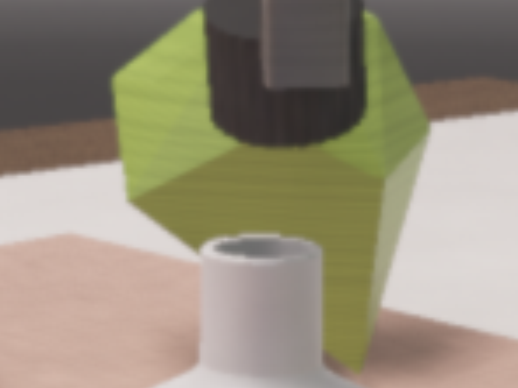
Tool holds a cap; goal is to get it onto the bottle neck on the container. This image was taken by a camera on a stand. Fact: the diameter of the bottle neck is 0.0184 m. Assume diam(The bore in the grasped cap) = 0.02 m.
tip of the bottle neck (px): [261, 247]
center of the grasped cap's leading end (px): [288, 110]
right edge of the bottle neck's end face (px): [322, 248]
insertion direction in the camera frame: [0.00, 0.99, 0.12]
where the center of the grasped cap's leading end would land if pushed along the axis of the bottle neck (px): [287, 250]
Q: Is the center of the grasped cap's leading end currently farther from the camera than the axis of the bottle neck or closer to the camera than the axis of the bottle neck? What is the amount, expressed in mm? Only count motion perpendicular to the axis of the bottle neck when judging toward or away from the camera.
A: Can't tell exactly from this view: probably between 8.0 mm closer and 4.0 mm farther. I'd look again from closer, or from another side.
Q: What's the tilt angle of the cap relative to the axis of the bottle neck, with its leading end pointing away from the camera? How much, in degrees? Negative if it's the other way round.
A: 20
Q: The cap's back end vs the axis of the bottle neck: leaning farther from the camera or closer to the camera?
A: closer
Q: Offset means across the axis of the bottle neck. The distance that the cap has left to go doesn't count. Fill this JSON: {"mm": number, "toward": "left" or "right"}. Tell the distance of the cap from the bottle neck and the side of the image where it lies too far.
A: {"mm": 3.9, "toward": "right"}
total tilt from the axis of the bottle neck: 20 deg
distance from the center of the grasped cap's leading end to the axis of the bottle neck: 4.3 mm
